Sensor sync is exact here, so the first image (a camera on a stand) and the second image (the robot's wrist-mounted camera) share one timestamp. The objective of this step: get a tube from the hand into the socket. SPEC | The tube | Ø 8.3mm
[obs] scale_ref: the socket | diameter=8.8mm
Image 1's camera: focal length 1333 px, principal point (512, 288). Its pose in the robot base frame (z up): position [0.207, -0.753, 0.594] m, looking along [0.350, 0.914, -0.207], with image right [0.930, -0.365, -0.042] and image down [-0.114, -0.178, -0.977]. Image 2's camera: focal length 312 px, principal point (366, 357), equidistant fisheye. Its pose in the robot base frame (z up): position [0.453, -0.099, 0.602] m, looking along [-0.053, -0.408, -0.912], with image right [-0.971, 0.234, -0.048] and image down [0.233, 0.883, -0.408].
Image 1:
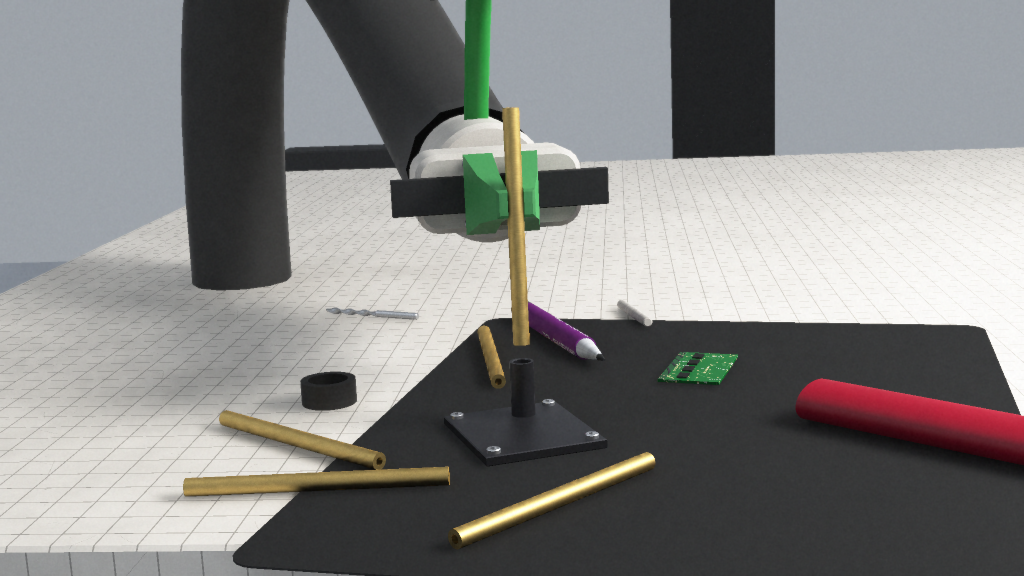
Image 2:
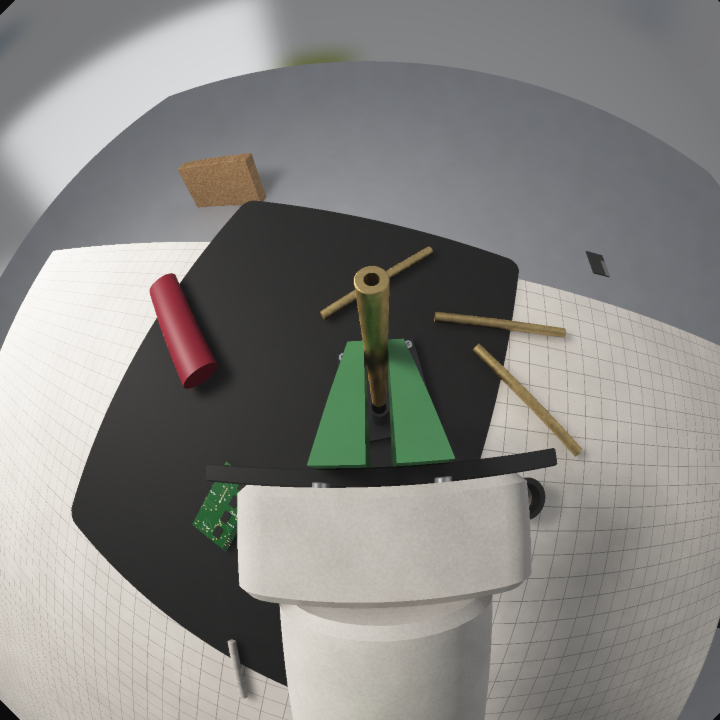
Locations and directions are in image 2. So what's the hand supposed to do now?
Swing the tube's tail end 3° away from the viewer, pivoting on its leading end. Move the tube 0.2 cm toward the viewer. Then guide it straight in.
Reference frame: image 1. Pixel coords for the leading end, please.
(521, 344)
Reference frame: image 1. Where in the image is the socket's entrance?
(521, 361)
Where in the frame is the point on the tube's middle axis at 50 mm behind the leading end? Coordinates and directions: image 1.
(516, 245)
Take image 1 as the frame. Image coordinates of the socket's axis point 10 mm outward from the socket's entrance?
(520, 341)
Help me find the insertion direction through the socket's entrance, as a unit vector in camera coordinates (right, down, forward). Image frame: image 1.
[0.04, 0.98, 0.21]
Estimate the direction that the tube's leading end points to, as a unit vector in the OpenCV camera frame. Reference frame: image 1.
[0.05, 0.99, 0.16]
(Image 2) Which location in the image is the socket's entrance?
(379, 406)
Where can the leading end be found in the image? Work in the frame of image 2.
(378, 399)
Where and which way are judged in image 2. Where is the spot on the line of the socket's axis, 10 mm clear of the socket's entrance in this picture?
(379, 402)
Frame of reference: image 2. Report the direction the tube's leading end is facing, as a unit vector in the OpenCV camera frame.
[0.05, 0.36, 0.93]
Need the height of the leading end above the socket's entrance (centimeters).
0.9 cm
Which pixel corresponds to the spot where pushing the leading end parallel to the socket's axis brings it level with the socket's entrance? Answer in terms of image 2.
(379, 404)
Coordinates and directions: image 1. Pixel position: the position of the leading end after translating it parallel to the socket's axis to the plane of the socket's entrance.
(522, 361)
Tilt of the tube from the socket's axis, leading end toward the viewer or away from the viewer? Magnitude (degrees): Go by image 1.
toward, 3°
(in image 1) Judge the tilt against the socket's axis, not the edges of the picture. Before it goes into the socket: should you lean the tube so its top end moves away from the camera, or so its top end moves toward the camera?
toward
